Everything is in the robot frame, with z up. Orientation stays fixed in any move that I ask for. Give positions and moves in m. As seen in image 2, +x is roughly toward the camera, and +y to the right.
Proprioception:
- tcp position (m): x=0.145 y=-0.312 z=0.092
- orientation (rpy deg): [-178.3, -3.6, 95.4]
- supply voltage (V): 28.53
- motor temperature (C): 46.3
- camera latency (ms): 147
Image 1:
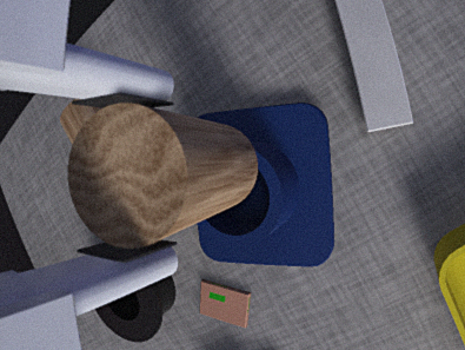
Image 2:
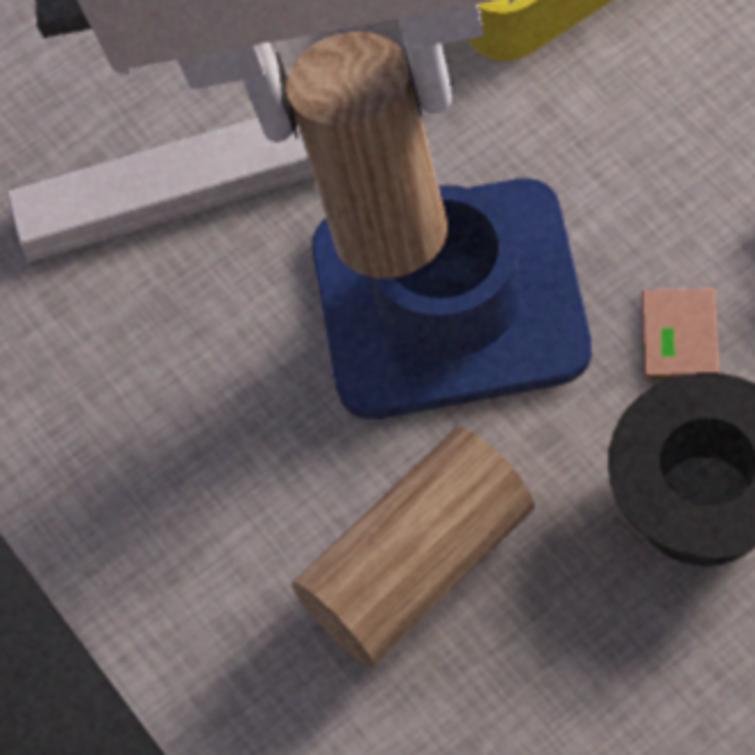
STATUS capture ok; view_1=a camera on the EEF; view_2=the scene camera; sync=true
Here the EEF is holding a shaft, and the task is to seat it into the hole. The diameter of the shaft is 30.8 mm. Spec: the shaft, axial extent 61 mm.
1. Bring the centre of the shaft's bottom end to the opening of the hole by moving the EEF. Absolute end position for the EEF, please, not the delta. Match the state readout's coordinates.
x=0.144 y=-0.299 z=0.080

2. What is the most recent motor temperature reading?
46.3 C
